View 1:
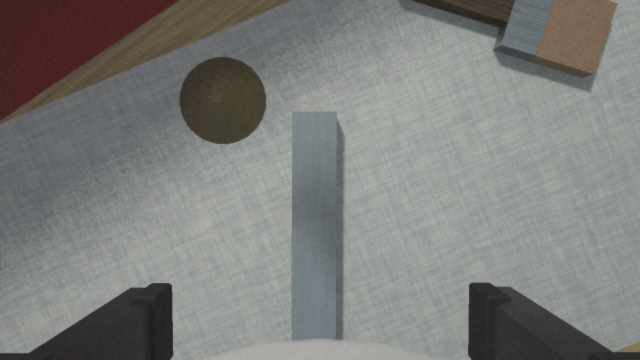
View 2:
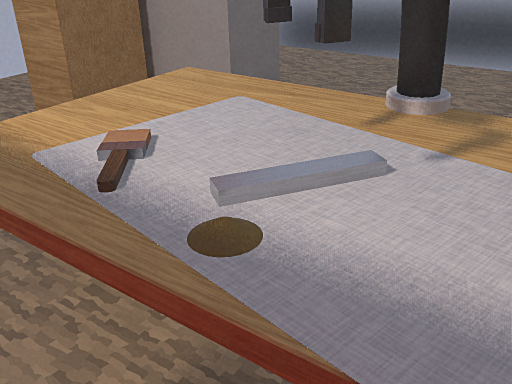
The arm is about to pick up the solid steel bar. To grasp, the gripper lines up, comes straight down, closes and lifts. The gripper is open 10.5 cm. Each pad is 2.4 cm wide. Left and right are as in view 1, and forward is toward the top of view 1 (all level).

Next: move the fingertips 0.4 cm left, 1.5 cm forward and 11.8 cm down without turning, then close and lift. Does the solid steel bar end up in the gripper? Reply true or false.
false

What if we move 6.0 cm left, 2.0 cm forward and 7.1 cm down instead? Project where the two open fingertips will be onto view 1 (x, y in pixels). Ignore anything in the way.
[113, 230] and [306, 229]

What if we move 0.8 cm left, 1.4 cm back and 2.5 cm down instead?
[177, 328] and [424, 327]

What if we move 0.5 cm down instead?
[178, 314] and [462, 314]

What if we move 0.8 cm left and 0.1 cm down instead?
[153, 319] and [446, 318]

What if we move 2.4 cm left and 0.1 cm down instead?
[108, 318] and [400, 318]
